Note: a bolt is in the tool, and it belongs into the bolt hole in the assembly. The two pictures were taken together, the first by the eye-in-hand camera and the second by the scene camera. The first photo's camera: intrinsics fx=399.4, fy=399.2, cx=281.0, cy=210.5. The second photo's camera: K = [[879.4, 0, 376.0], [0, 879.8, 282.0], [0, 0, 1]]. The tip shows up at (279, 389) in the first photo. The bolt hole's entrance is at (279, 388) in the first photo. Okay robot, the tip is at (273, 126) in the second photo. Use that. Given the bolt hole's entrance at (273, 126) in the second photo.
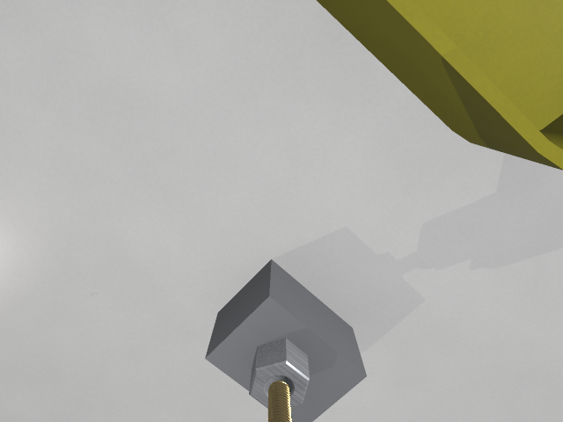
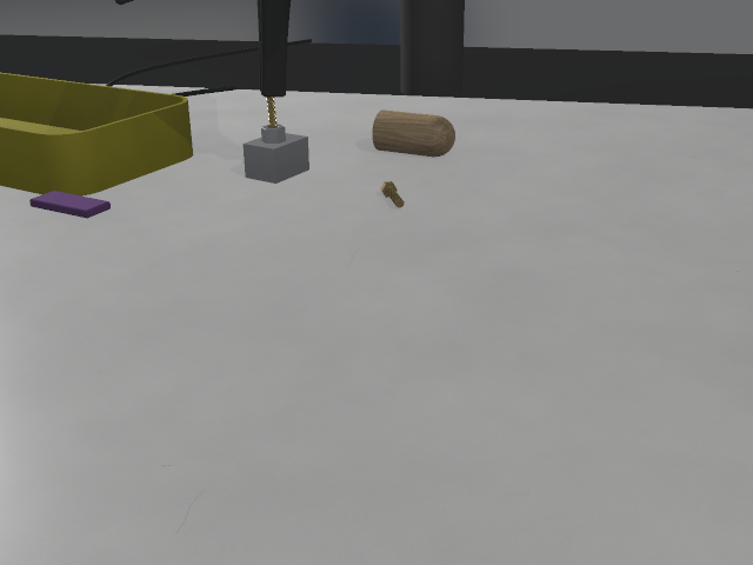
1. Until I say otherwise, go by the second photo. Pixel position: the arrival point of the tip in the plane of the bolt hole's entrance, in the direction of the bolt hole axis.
(273, 126)

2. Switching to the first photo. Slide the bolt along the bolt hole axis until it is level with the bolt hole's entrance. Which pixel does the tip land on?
(279, 388)

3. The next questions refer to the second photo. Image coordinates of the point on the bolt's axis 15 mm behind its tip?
(270, 101)

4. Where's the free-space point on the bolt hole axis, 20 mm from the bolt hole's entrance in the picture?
(271, 93)

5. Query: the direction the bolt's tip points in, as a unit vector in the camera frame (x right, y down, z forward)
[0.05, 0.92, 0.39]

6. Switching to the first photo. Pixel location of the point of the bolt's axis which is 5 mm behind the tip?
(279, 405)

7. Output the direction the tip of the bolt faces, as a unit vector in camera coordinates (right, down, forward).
[-0.02, -0.26, 0.97]

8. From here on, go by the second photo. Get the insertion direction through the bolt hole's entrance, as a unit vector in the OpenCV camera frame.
[0.01, 0.91, 0.41]
